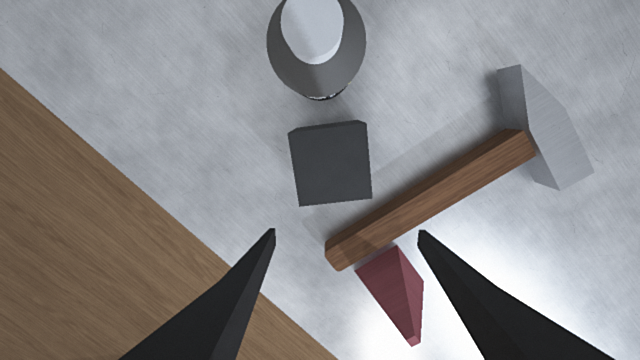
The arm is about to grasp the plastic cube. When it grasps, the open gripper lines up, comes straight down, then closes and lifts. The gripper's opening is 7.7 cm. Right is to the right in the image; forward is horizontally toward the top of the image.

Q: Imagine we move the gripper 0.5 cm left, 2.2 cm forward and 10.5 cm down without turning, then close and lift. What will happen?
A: It's held firmly, and lifts cleanly.

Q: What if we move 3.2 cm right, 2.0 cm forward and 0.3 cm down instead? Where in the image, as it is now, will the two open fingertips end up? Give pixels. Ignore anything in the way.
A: [334, 200] and [481, 201]

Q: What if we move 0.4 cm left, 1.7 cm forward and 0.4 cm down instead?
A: [268, 204] and [411, 205]

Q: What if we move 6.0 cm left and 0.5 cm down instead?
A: [173, 230] and [307, 231]
